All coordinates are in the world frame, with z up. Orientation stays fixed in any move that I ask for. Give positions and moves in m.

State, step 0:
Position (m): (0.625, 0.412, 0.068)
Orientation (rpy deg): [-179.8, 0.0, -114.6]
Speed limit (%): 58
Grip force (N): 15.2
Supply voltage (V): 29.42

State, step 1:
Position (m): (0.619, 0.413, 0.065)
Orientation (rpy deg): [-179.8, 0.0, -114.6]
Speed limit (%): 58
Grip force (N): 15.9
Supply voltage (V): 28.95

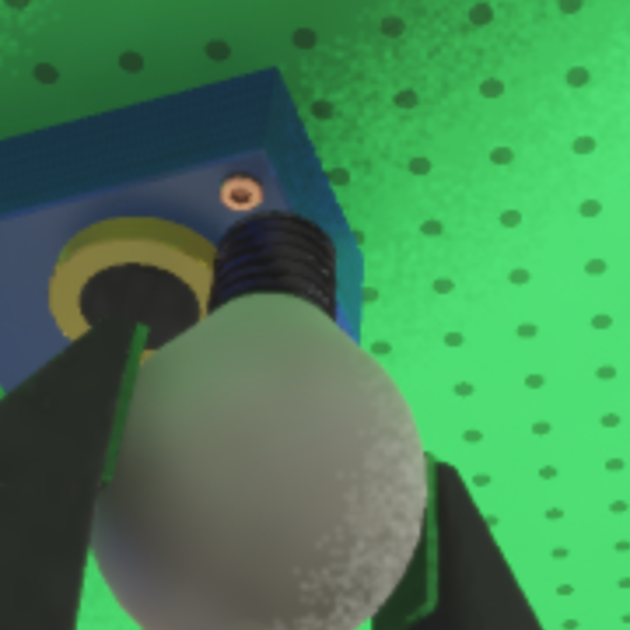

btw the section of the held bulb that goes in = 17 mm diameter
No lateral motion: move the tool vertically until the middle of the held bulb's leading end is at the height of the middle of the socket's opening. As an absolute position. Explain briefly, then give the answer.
Now at (0.619, 0.413, 0.065)
Move by (0.000, 0.000, -0.008)
x: 0.619 + 0.000 = 0.619
y: 0.413 + 0.000 = 0.413
z: 0.065 - 0.008 = 0.057
Answer: (0.619, 0.413, 0.057)
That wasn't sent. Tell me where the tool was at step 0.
(0.625, 0.412, 0.068)
